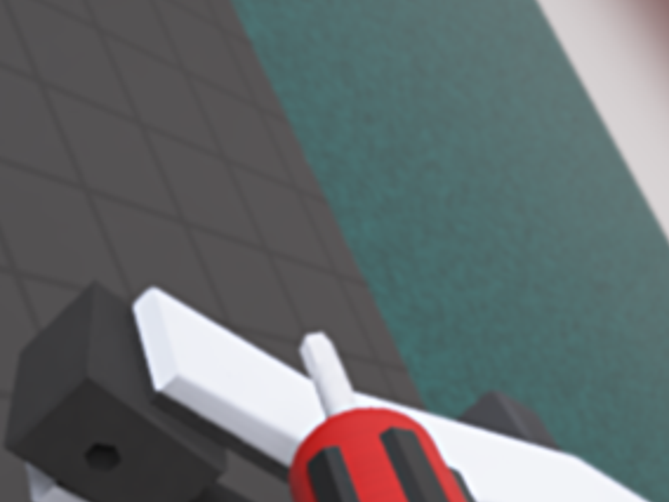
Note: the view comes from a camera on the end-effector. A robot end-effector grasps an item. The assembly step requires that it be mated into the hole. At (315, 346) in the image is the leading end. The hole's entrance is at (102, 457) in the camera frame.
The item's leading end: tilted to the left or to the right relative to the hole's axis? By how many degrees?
Left, 3.2°
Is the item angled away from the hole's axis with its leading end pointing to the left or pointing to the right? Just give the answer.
Left
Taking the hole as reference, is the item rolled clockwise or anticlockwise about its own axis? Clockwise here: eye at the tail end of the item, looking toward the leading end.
Anticlockwise
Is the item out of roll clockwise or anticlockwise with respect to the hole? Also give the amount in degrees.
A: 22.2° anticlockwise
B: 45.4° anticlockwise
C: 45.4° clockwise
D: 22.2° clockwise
A
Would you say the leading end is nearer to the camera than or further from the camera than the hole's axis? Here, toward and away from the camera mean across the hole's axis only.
Nearer
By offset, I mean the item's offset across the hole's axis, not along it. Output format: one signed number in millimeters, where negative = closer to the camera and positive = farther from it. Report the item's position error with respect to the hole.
-17
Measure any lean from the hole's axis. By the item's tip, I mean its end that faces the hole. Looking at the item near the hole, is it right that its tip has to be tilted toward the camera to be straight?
Yes
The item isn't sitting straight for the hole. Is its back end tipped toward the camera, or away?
Toward
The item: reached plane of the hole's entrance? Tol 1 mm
Yes
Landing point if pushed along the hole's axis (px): (315, 345)
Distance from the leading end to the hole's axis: 33 mm
